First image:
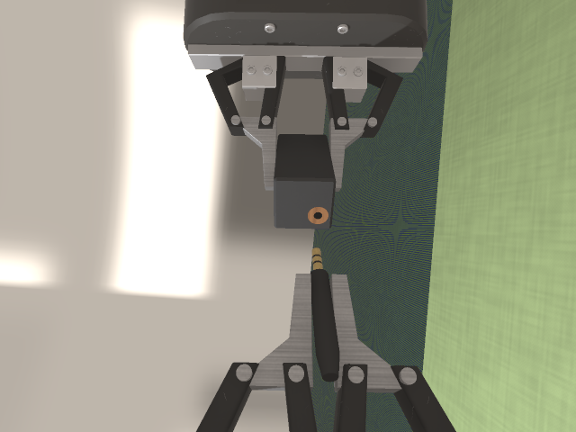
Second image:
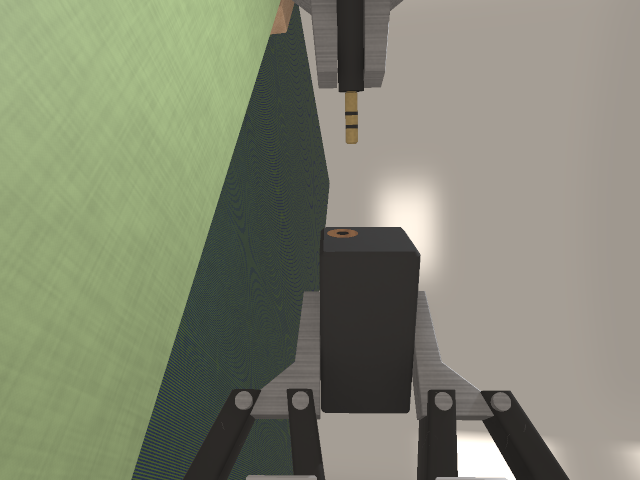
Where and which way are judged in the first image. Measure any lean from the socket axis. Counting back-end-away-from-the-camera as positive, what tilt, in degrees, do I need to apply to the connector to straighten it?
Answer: -2 degrees

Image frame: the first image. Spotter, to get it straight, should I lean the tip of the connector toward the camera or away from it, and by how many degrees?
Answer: Away from the camera, 2°

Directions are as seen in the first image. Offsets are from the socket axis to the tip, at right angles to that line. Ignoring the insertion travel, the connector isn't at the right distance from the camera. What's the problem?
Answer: It's too close to the camera.

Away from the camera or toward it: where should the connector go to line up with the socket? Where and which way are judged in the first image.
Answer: Away from it

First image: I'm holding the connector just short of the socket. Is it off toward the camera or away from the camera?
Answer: It's off toward the camera.

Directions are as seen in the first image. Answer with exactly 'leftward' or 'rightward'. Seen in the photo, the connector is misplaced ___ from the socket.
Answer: leftward

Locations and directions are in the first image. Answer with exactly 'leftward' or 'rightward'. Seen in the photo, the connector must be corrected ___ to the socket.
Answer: rightward

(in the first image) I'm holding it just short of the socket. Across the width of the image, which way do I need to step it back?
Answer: To the right.
